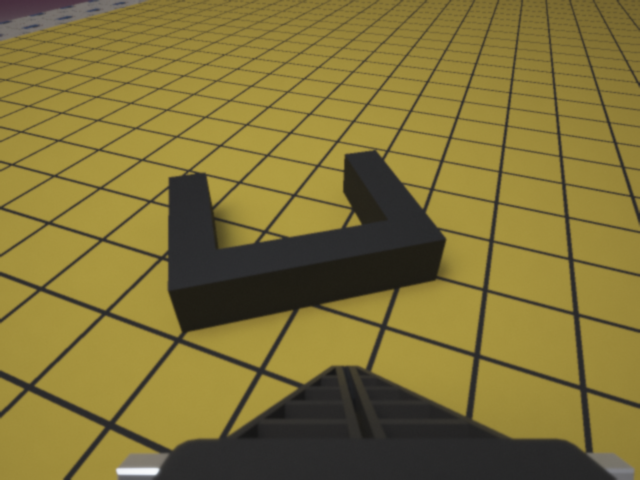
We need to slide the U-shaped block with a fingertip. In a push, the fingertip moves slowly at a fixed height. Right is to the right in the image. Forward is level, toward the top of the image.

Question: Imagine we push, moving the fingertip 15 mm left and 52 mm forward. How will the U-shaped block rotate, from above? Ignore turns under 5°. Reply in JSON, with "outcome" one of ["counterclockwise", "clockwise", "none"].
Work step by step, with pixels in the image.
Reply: The push goes from (344, 371) to (306, 272).
In the image, it goes mostly up.
The center of mass is at (300, 238). Projected to the push's height, it's at (300, 249).
The push's line passes through the center of mass.
Pushing up, through the center of mass, slides it with almost no turn.
Answer: {"outcome": "none"}

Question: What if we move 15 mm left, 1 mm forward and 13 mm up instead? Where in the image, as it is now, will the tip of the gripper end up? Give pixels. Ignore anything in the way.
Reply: (304, 348)

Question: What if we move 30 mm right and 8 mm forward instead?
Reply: (420, 353)
